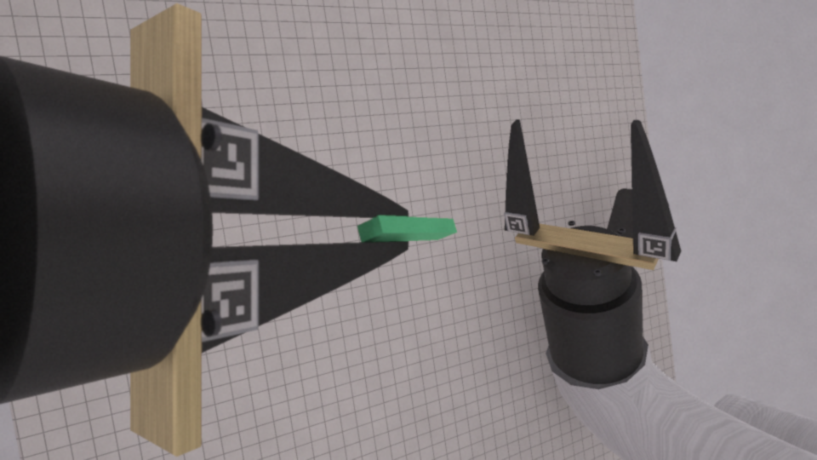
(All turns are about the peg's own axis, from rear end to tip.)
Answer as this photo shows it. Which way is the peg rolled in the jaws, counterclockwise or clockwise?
Counterclockwise

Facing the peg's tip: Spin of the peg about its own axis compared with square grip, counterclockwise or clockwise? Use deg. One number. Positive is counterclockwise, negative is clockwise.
-19
